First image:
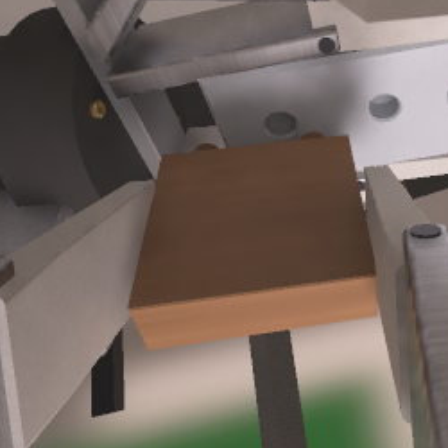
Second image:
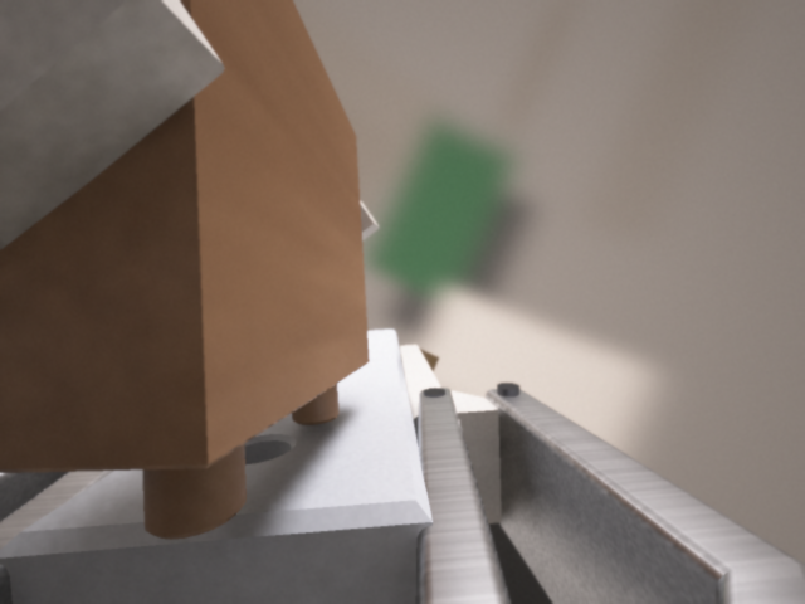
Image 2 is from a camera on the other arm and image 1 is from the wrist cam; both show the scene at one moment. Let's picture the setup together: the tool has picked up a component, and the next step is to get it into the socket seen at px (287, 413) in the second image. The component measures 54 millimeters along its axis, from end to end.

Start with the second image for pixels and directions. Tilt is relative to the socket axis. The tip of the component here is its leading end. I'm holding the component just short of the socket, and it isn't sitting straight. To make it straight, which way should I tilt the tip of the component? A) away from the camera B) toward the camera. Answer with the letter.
A

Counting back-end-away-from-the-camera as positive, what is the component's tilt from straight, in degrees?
4.1 degrees

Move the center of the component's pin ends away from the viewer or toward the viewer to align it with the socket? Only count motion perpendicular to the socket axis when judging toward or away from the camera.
away

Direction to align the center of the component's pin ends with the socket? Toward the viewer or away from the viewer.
away

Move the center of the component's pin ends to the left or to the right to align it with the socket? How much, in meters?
right, 0.0020 m

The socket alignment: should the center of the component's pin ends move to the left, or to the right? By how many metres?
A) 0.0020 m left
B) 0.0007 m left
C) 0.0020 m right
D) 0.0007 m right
C

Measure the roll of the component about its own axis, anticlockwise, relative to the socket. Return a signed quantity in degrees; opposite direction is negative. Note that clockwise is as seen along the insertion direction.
-8.0

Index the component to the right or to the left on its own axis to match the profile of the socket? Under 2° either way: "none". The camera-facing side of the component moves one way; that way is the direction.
right

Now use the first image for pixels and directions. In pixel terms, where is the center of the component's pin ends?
[260, 146]

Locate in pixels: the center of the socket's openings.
[332, 117]

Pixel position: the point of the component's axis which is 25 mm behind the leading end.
[260, 210]

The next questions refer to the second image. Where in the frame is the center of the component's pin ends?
[276, 452]

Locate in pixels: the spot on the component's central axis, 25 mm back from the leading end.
[267, 260]

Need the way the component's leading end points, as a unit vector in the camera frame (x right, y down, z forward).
[0.06, 1.00, -0.05]

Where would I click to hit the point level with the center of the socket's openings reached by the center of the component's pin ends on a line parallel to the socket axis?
[277, 468]

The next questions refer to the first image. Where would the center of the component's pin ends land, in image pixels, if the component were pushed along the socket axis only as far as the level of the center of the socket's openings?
[261, 141]

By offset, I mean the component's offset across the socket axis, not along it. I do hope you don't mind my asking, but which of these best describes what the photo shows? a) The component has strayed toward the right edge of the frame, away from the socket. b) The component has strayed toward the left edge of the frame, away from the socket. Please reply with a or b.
b

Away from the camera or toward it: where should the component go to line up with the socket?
Toward it

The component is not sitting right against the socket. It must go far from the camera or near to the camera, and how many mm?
Near to the camera, by 10.0 mm.
